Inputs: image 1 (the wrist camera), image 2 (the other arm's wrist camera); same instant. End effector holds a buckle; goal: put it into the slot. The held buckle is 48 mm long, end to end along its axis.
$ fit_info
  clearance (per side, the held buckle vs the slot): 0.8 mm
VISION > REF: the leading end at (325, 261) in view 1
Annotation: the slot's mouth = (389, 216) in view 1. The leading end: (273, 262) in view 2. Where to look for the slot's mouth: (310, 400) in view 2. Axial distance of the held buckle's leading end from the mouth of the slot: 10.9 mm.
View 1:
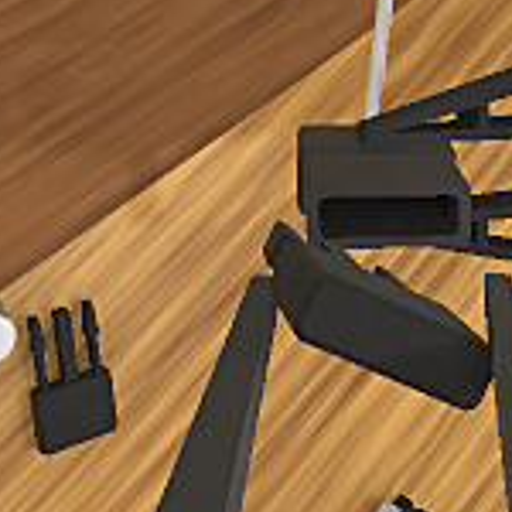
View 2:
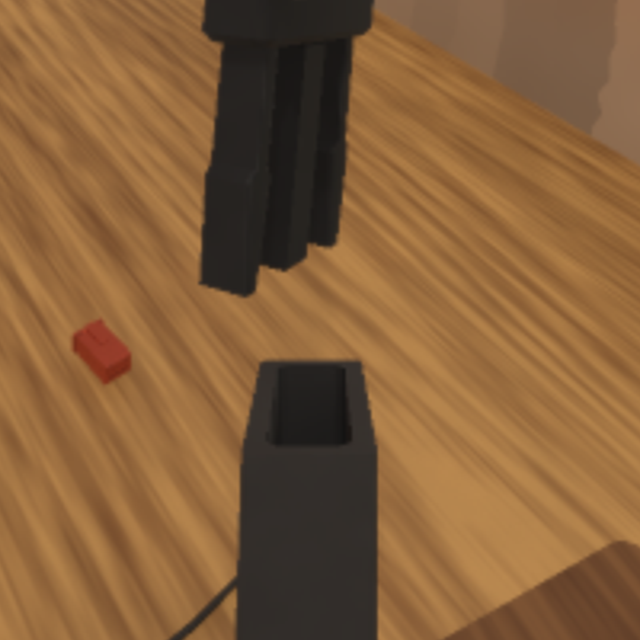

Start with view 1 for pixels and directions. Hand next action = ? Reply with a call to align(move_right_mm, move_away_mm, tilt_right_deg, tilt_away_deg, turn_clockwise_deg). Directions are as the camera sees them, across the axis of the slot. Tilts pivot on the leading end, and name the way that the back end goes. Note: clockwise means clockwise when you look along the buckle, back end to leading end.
align(12.4, -2.0, -10, 2, -27)
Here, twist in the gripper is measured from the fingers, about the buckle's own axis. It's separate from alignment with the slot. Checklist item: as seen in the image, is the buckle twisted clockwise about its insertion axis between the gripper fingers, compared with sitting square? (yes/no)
Yes
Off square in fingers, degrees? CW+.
+27.0°
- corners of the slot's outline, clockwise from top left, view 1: (318, 197), (459, 195), (459, 235), (318, 238)
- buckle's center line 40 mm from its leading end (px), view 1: (384, 328)
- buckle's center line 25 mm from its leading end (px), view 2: (293, 41)
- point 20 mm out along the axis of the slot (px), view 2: (313, 187)
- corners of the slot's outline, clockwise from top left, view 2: (277, 365), (344, 364), (353, 445), (265, 446)
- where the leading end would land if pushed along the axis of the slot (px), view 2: (270, 367)
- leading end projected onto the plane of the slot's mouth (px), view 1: (323, 242)
